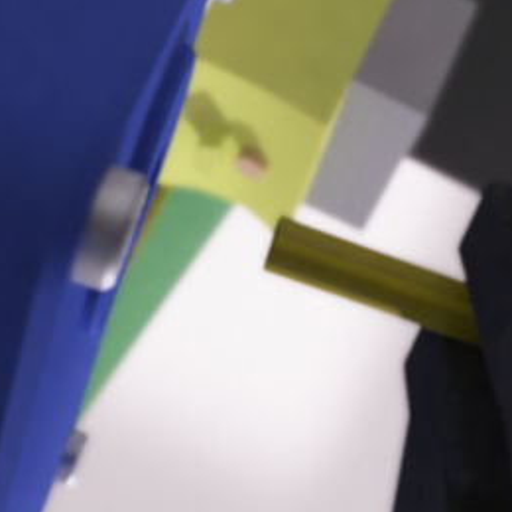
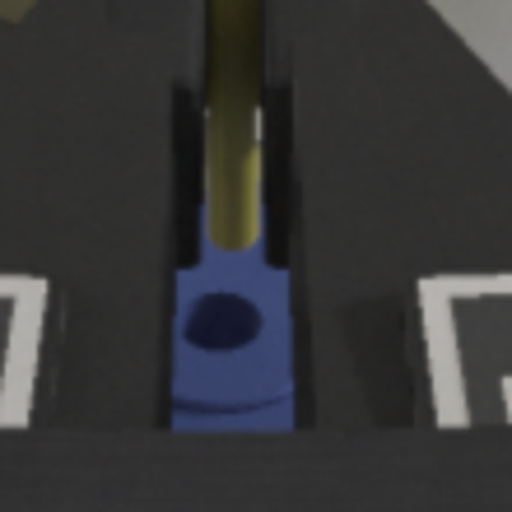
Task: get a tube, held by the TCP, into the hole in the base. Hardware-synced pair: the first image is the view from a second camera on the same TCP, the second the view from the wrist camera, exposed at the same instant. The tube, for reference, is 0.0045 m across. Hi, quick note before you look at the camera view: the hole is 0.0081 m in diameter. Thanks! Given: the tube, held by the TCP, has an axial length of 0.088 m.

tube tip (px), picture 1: [271, 243]
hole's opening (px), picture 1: [148, 193]
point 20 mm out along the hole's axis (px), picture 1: [407, 286]
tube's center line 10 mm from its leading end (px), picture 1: [394, 286]
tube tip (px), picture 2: [232, 234]
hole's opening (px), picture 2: [219, 321]
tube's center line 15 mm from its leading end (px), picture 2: [232, 106]
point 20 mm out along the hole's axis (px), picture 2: [218, 160]
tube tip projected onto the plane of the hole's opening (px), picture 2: [232, 307]
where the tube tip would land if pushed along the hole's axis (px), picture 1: [147, 199]
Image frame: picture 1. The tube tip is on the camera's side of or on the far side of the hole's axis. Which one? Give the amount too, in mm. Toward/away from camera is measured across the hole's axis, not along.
2.3 mm to the far side
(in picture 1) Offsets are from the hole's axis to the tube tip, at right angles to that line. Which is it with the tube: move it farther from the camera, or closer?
Move it closer to the camera, 2.3 mm.
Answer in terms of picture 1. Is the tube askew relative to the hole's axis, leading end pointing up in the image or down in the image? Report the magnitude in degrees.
0°
